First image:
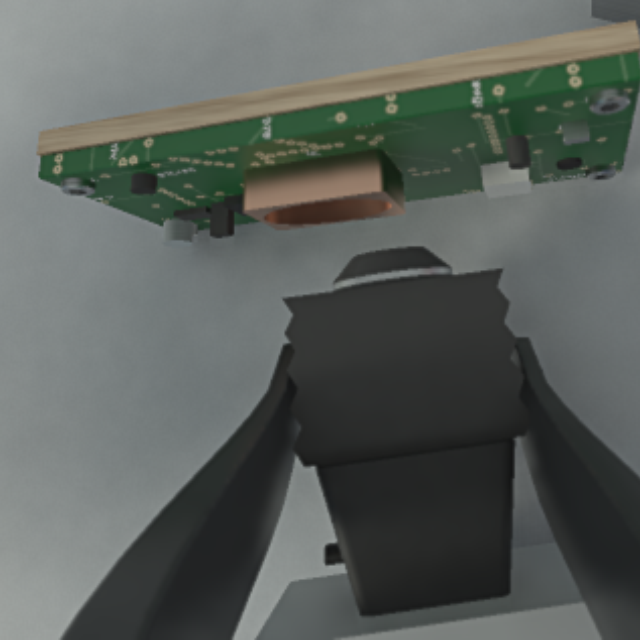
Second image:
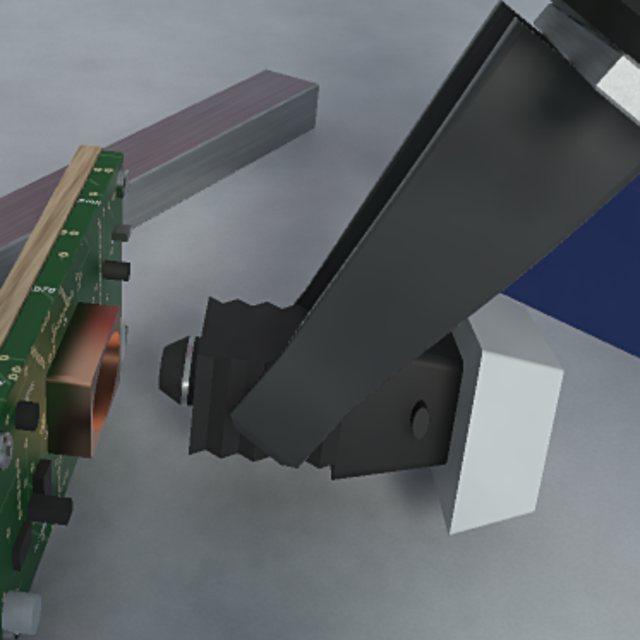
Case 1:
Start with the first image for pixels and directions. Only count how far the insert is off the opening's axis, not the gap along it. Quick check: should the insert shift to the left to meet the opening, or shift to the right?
It should shift to the left.
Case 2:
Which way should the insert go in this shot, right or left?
It should go left.
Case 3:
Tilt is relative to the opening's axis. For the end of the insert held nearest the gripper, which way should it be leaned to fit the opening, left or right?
left
